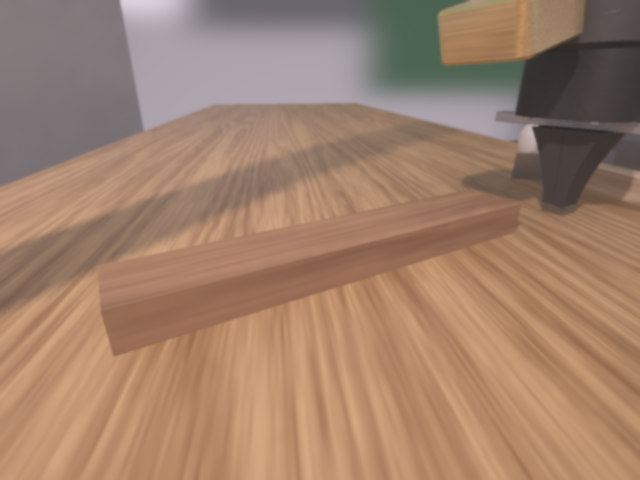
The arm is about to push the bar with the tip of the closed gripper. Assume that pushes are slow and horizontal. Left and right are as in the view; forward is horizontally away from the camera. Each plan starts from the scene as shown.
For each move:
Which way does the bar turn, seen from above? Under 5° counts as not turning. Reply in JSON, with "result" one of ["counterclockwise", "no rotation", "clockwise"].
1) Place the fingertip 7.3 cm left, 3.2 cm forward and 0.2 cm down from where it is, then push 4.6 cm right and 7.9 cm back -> {"result": "clockwise"}
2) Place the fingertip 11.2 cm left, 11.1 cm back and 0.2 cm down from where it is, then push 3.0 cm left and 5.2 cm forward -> {"result": "clockwise"}
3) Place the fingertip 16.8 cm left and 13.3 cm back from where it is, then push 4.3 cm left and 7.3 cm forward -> {"result": "clockwise"}
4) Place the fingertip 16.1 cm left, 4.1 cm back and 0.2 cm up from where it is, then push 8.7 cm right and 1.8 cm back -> {"result": "clockwise"}
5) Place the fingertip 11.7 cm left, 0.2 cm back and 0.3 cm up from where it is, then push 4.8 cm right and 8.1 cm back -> {"result": "clockwise"}
